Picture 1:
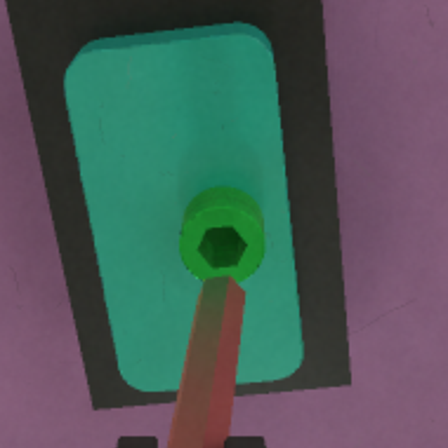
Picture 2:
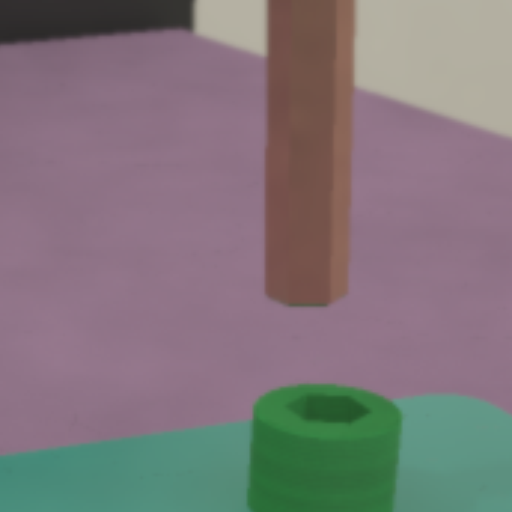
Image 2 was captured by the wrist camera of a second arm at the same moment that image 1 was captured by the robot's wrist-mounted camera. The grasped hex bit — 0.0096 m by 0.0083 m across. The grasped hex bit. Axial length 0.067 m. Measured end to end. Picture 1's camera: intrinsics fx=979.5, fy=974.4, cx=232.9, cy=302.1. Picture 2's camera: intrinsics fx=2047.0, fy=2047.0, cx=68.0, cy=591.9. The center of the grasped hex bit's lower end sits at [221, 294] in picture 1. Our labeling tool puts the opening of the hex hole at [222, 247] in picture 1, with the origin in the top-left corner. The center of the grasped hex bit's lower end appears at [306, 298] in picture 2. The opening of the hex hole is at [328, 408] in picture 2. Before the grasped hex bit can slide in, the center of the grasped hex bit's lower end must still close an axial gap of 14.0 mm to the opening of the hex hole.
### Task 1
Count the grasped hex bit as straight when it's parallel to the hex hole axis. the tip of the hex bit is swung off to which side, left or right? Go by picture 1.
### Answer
right

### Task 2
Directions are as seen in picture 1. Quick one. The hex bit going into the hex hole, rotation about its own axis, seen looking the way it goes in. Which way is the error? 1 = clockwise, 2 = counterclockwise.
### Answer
2

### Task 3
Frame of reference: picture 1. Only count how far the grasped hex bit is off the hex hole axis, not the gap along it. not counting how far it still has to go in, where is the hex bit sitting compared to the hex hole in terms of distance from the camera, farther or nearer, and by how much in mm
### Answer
farther, 4.0 mm

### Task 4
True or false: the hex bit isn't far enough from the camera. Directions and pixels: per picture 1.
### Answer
False

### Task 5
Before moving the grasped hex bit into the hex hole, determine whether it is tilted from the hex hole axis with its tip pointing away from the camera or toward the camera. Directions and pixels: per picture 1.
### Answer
toward

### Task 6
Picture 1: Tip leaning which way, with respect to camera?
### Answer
Toward the camera.
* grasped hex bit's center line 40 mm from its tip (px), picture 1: [202, 411]
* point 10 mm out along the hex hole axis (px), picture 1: [221, 267]
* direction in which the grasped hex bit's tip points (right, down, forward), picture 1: [0.06, -0.47, 0.88]
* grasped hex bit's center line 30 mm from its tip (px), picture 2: [310, 31]
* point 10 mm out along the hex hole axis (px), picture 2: [334, 328]
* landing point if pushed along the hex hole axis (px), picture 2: [297, 411]
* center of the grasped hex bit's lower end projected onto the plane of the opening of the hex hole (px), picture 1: [223, 265]

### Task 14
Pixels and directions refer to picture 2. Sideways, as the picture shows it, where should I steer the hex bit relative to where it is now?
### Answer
Further right

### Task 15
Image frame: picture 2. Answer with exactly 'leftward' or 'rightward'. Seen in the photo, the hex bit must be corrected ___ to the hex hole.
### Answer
rightward
